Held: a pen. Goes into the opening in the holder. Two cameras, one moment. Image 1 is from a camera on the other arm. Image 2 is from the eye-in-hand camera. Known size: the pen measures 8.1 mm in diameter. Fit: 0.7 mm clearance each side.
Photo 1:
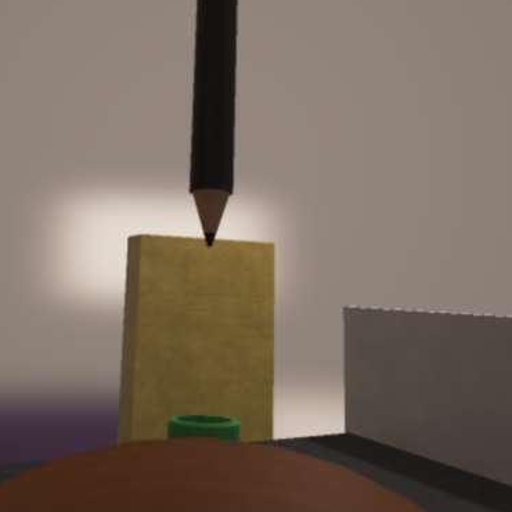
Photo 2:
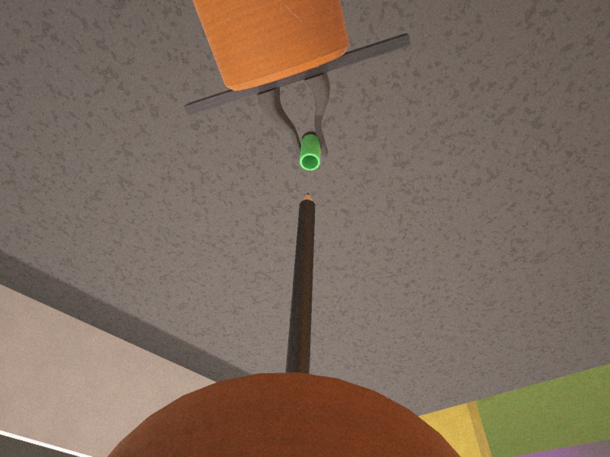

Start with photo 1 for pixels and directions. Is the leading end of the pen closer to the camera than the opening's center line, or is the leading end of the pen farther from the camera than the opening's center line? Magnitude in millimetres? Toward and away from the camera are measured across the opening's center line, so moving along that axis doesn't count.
0.0 mm
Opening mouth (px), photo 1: (204, 419)
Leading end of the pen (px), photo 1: (209, 246)
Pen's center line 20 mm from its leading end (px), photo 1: (212, 139)
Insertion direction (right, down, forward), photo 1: [-0.03, 0.97, -0.24]
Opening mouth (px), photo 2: (309, 162)
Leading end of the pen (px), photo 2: (308, 193)
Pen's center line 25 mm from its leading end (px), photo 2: (306, 226)
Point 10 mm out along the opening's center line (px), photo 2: (309, 172)
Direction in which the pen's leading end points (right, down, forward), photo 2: [0.04, -0.70, 0.71]
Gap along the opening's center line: 28.9 mm
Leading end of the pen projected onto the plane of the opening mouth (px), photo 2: (309, 162)
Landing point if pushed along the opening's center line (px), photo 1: (204, 419)
